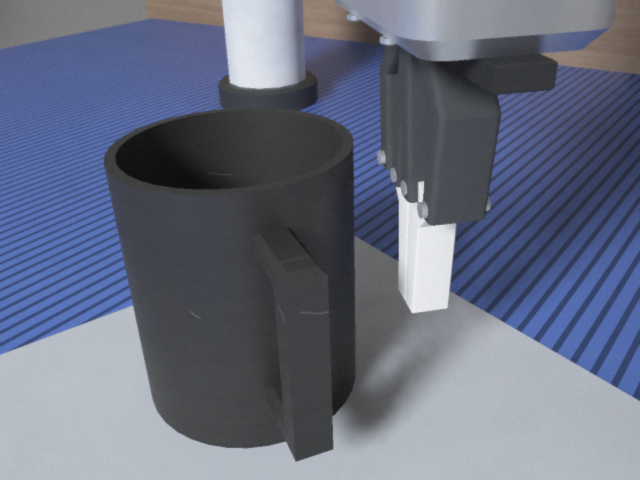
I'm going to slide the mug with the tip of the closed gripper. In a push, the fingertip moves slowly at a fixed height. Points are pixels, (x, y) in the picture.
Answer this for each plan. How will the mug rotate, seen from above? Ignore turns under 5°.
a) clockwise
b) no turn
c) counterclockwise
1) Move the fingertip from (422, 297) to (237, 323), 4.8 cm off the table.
a
